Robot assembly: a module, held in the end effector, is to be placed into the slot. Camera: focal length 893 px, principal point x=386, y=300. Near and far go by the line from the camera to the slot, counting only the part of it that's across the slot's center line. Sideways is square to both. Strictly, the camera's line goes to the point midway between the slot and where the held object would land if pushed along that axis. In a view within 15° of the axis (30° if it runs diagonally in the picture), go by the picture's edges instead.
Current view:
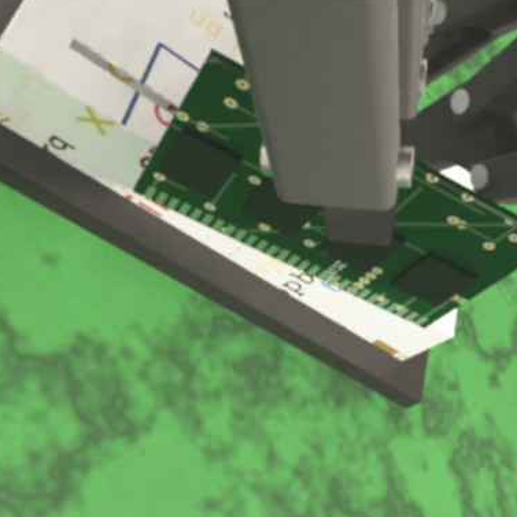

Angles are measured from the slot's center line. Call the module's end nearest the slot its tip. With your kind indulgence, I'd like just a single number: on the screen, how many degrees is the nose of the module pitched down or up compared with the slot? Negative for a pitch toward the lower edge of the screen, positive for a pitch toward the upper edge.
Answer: -7°
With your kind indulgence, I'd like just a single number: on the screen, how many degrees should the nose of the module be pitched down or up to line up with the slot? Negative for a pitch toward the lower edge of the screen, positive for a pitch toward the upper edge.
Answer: +7°
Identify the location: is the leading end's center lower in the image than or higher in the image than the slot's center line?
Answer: Lower
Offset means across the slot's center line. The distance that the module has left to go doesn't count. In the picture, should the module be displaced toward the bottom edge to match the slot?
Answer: No
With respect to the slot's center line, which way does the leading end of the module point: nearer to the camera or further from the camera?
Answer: Further
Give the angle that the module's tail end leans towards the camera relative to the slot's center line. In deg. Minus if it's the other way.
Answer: 9
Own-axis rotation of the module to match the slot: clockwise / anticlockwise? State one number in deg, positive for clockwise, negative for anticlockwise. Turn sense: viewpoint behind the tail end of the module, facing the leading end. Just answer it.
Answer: 0
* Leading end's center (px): x=287, y=261
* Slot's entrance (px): x=215, y=137
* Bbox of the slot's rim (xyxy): [72, 39, 337, 221]
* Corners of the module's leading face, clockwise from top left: x=139, y=186, x=421, y=320, x=420, y=327, x=136, y=194
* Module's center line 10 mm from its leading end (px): x=311, y=237
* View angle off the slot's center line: 45°
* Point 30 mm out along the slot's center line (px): x=312, y=47
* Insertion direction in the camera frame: [-0.65, 0.35, 0.68]
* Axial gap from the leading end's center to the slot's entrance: 7 mm
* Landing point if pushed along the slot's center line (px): x=265, y=276
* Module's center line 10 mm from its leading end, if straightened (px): x=322, y=237
